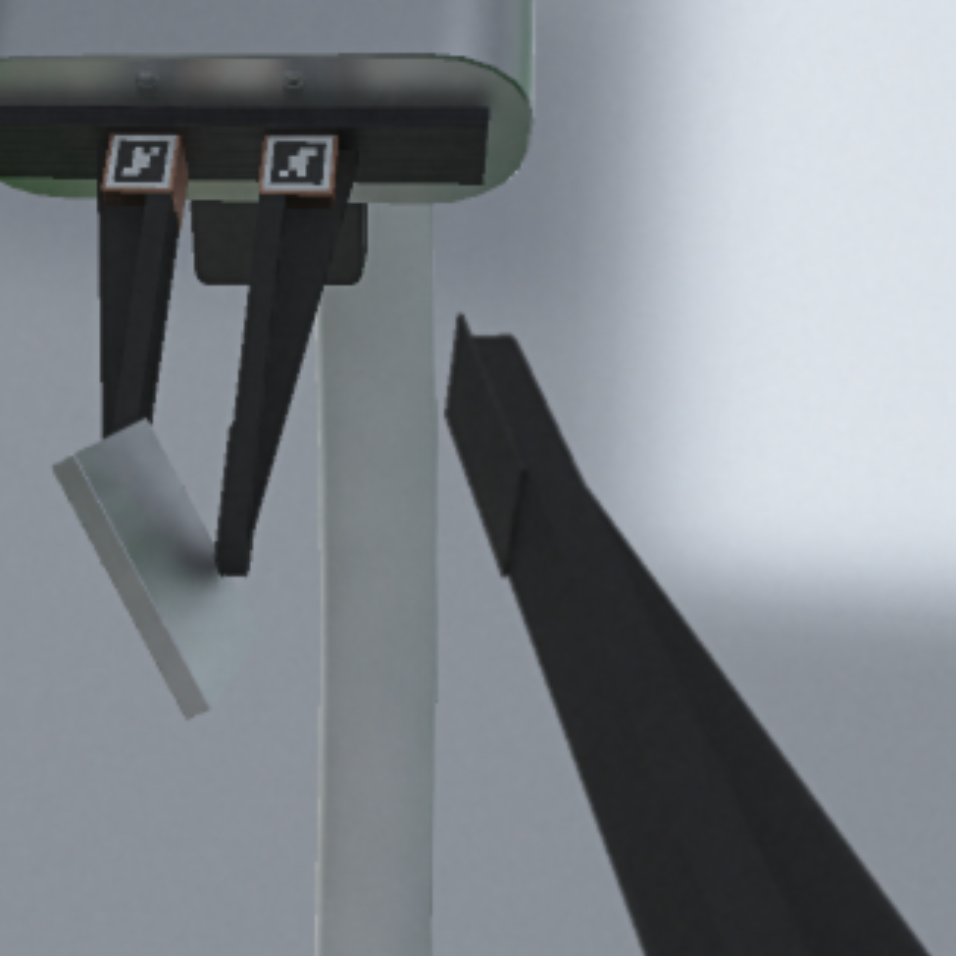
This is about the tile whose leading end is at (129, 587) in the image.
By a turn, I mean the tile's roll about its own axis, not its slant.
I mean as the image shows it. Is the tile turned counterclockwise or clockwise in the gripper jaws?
Counterclockwise
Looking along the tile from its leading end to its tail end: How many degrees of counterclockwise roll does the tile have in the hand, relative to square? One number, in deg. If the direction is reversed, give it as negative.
31
